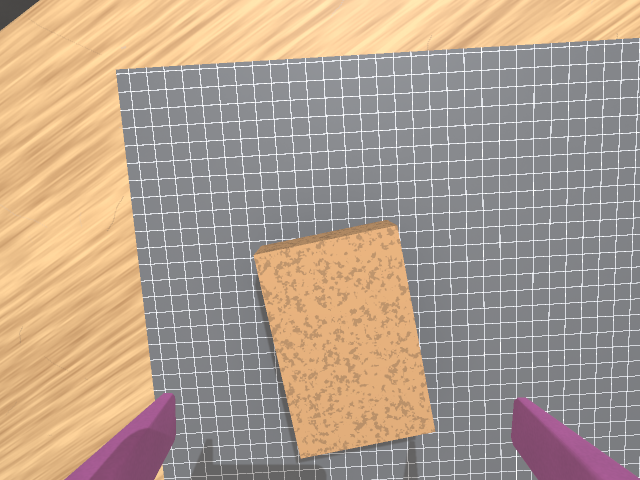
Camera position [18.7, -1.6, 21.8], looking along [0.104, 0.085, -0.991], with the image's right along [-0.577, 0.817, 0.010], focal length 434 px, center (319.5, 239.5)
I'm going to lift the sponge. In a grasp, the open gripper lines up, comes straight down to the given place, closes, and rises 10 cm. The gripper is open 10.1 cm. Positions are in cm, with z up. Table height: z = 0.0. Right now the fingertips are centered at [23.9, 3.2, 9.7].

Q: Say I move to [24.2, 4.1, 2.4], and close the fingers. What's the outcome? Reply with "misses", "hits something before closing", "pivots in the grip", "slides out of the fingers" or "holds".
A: holds

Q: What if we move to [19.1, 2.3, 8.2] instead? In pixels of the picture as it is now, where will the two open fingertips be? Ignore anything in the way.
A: [250, 257] and [565, 263]

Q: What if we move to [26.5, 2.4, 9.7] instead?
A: [107, 465] and [439, 468]

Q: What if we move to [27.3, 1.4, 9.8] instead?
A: [63, 471] and [400, 475]

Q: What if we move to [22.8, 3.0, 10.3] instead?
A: [186, 391] and [543, 396]

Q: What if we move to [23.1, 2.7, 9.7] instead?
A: [177, 385] and [517, 389]

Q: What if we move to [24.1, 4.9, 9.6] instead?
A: [221, 448] and [552, 451]

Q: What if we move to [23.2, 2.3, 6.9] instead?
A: [189, 344] and [471, 348]
